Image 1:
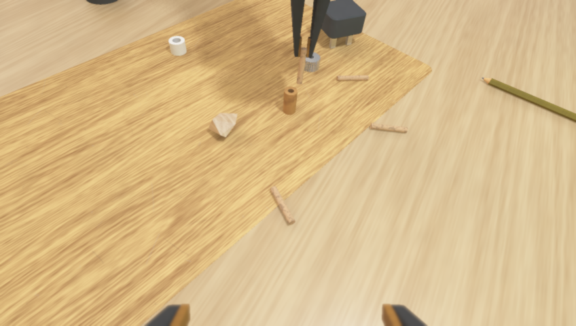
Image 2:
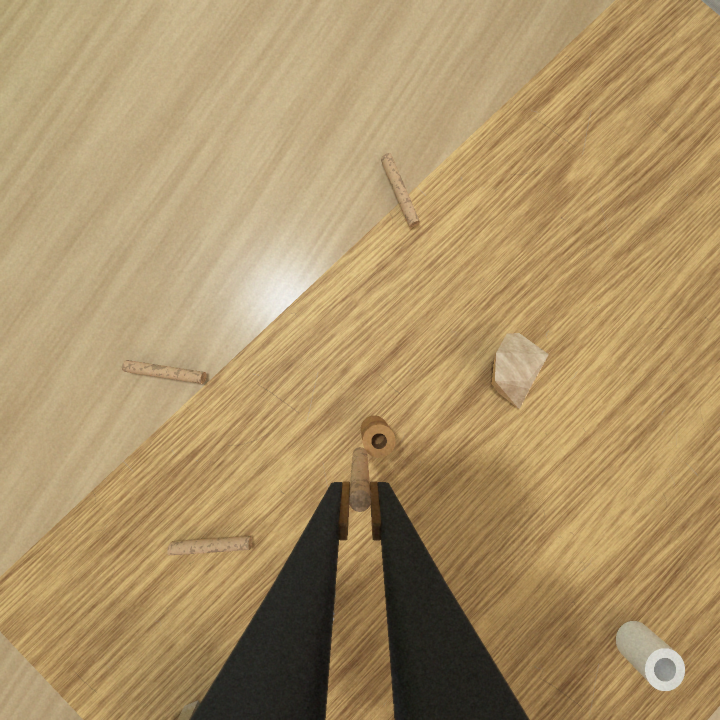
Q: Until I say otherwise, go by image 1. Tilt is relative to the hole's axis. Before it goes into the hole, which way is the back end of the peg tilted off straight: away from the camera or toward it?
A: The back end is tilted 3° away from the camera.

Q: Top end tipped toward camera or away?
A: away

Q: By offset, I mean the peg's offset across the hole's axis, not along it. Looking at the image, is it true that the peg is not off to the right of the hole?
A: No

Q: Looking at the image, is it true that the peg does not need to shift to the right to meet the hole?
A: Yes

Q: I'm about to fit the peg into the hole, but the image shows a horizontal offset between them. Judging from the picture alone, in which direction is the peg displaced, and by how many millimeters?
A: Right, 7 mm.

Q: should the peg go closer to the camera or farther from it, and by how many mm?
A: closer to the camera, 4 mm
